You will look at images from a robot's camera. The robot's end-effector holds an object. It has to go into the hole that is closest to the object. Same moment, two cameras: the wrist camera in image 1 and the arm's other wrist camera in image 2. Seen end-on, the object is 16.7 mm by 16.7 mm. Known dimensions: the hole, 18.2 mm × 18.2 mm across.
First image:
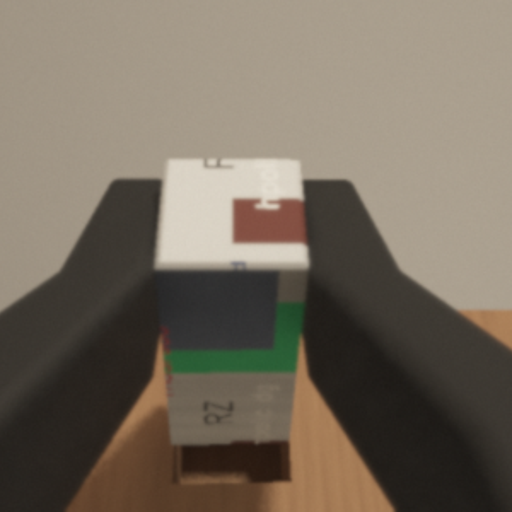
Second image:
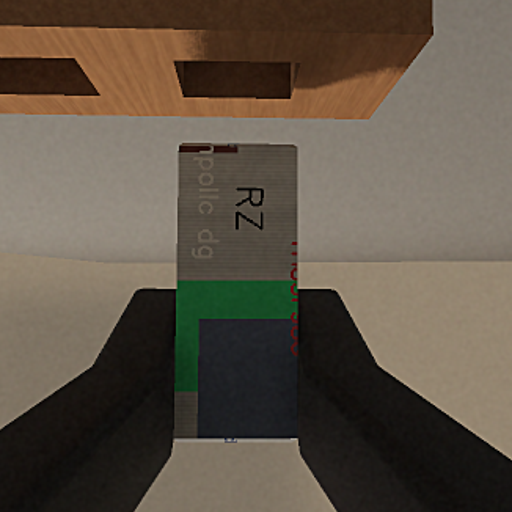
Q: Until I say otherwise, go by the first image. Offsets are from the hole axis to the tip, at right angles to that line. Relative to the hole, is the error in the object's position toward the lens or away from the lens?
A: Toward the lens

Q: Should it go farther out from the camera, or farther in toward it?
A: Farther out from the camera, 1 mm.
